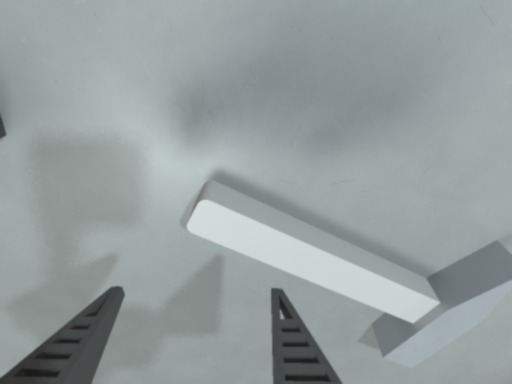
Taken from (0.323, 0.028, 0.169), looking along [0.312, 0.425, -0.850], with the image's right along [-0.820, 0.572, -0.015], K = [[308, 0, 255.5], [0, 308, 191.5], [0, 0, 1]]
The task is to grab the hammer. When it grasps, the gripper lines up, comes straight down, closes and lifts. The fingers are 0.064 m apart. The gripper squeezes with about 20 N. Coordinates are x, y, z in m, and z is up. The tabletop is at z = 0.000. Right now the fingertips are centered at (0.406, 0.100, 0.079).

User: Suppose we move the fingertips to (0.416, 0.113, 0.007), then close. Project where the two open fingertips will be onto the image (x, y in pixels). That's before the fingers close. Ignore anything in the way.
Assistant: (169, 220) and (266, 221)

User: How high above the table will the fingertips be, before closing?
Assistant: 0.007 m

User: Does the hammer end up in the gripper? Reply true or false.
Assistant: false
